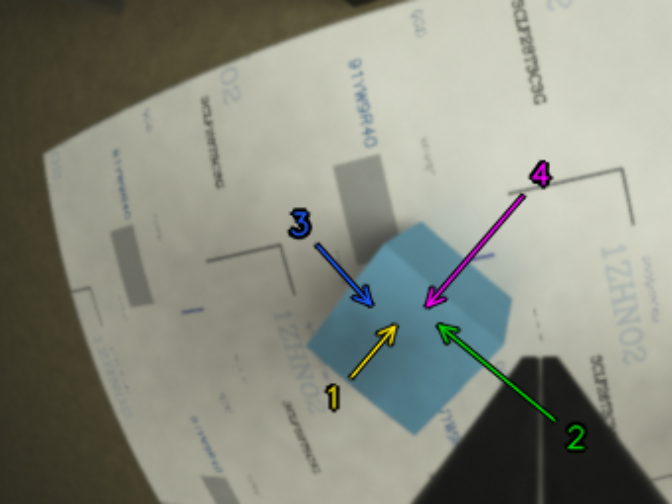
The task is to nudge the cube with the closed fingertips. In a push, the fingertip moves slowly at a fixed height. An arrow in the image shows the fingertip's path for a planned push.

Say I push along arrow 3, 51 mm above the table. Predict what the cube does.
It slides along with almost no turn.
